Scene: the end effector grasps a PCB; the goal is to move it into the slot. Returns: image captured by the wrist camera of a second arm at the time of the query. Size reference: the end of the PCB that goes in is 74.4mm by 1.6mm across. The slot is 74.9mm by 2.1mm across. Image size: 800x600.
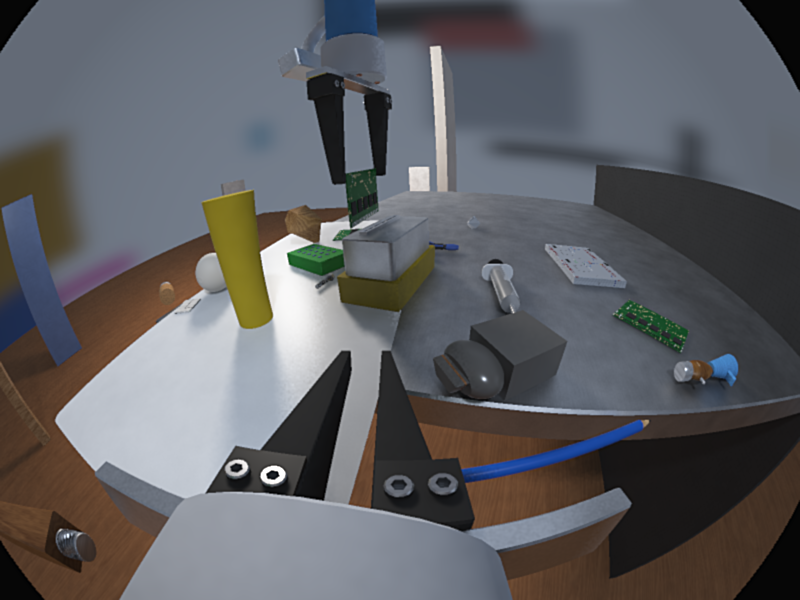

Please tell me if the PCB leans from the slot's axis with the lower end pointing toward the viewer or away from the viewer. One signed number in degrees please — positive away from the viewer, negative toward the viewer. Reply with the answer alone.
1
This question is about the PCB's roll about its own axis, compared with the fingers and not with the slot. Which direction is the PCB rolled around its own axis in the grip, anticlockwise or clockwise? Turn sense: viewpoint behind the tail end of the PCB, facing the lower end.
Anticlockwise
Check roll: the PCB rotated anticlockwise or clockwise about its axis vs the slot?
Anticlockwise
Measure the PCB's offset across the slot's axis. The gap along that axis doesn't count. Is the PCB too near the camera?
Yes
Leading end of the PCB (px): [366, 218]
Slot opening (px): [381, 222]
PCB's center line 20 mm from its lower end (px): [364, 198]
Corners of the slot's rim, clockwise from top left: [364, 230], [394, 215], [396, 215], [366, 231]
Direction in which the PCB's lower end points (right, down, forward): [0.06, 0.88, 0.46]
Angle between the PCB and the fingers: 0°
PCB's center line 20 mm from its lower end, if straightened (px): [364, 198]
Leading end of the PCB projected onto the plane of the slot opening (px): [366, 227]
